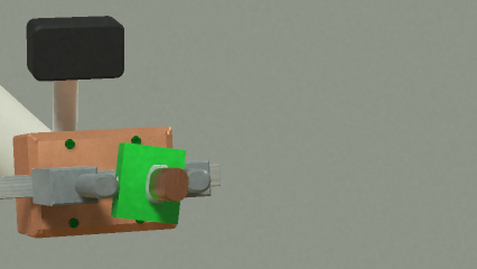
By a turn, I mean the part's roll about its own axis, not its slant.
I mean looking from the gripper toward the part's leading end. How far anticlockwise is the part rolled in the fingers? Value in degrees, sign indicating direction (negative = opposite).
10

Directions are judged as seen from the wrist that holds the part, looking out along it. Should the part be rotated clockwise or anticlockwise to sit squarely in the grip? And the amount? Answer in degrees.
10 degrees clockwise

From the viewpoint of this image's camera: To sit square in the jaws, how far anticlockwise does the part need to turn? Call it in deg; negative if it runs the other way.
10
